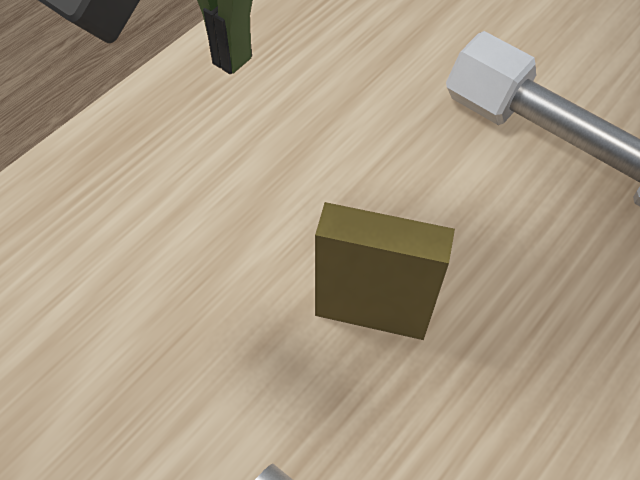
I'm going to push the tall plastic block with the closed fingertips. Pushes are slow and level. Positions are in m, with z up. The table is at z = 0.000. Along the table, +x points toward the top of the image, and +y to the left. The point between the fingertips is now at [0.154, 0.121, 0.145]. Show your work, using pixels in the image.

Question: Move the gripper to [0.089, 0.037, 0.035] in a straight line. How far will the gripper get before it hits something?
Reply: Path of the gripper's tip: [232, 60] to [392, 286]
Height above the table: 0.145 m to 0.035 m
After 0.090 m, a finger hits the tall plastic block at [335, 204].
Answer: About 0.090 m
